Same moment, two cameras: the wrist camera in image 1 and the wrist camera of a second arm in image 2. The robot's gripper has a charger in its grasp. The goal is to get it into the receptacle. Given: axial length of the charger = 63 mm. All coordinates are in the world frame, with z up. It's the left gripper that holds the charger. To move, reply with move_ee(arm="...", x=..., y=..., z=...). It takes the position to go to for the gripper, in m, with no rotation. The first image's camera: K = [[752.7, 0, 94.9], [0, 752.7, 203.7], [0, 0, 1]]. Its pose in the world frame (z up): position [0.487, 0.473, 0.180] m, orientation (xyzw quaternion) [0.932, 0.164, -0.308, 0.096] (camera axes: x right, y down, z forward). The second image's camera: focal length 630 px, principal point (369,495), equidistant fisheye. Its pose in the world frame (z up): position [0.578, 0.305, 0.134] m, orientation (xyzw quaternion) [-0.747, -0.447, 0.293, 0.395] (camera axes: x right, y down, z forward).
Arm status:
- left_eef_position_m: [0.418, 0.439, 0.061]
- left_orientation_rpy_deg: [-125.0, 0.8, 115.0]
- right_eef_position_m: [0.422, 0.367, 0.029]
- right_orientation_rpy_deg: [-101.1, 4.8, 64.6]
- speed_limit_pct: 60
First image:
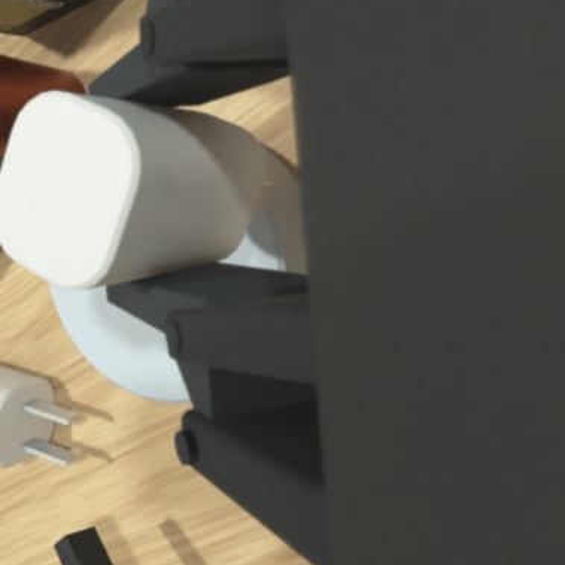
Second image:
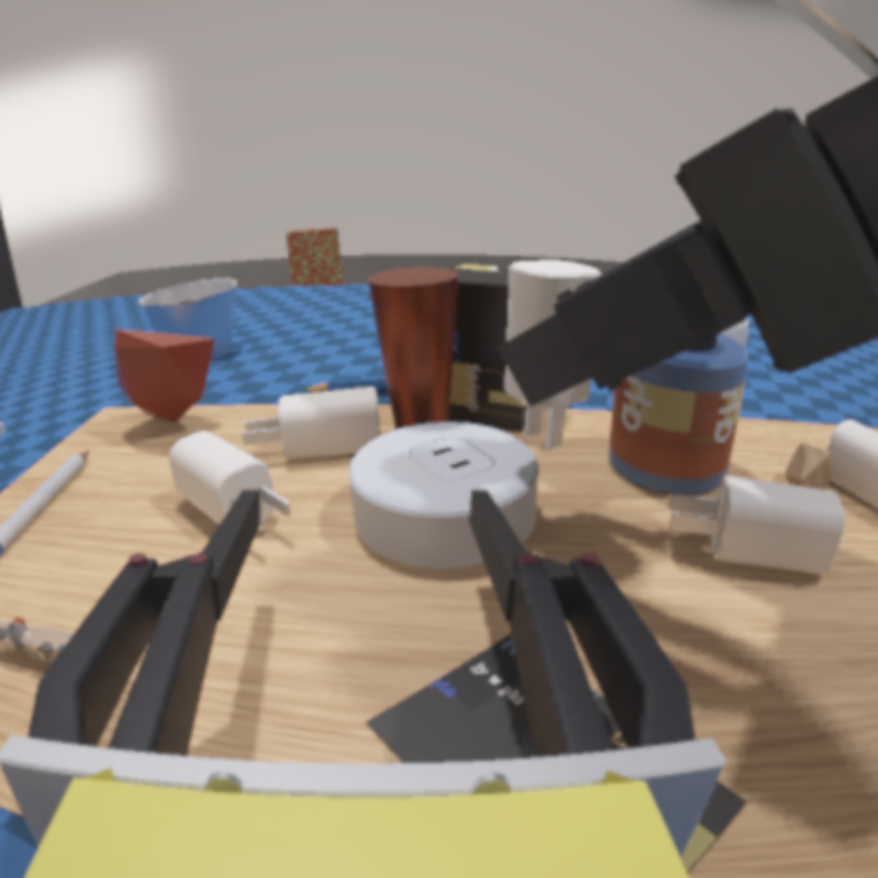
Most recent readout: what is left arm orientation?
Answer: [-125.0, 0.8, 115.0]
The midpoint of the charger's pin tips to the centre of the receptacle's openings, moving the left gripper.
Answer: move_ee(arm="left", x=0.395, y=0.413, z=0.052)
